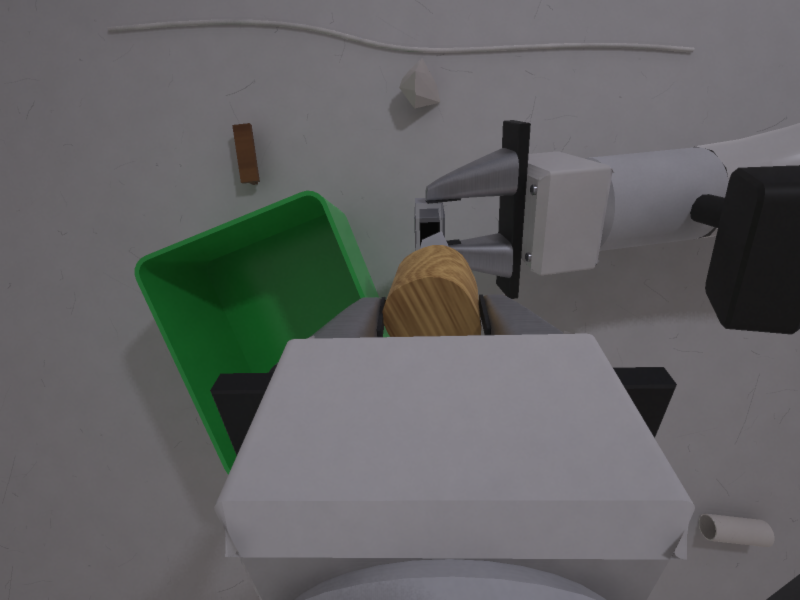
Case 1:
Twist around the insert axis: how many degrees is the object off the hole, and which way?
25°, counterclockwise

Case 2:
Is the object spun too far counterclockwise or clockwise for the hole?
Counterclockwise

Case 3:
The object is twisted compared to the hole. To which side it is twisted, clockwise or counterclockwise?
Counterclockwise

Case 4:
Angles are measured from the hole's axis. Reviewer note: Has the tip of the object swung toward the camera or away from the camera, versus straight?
The tip has swung 2° away from the camera.

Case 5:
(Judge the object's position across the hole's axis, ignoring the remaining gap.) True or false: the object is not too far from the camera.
True

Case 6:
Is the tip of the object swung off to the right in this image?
Yes.

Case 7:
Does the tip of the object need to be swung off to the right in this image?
No.

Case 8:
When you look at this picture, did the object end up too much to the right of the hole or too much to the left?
right

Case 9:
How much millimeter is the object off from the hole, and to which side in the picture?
4 mm to the right

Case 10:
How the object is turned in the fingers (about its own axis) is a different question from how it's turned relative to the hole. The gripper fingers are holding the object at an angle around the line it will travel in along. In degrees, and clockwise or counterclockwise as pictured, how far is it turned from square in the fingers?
25 degrees, counterclockwise
